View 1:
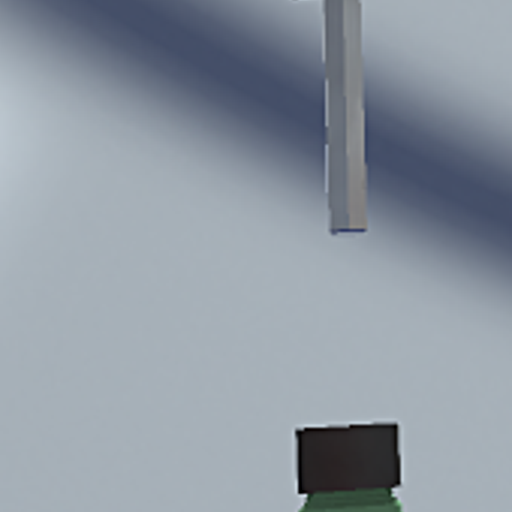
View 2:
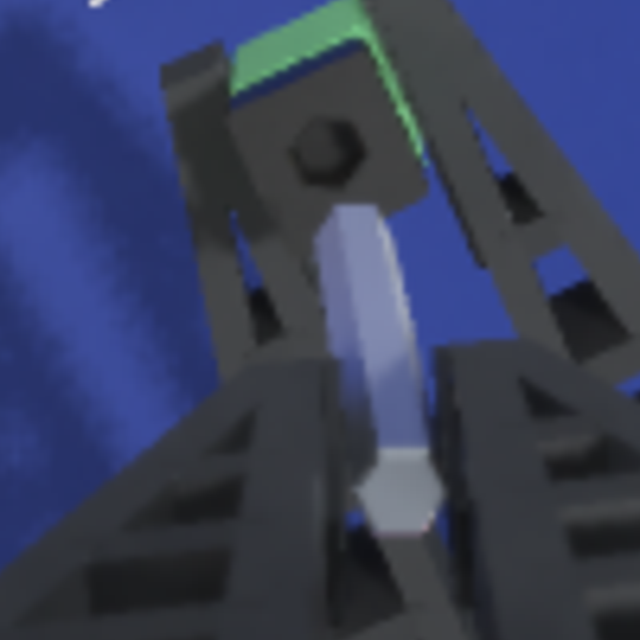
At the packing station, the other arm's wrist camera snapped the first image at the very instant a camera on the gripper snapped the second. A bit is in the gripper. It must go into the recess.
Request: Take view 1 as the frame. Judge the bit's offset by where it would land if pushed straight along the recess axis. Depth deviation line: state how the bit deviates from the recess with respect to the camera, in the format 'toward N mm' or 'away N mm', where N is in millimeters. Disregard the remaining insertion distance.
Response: toward 0.9 mm

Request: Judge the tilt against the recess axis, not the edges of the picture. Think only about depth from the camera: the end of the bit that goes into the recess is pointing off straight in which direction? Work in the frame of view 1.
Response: Away from the camera

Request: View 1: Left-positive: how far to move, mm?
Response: 1.3 mm
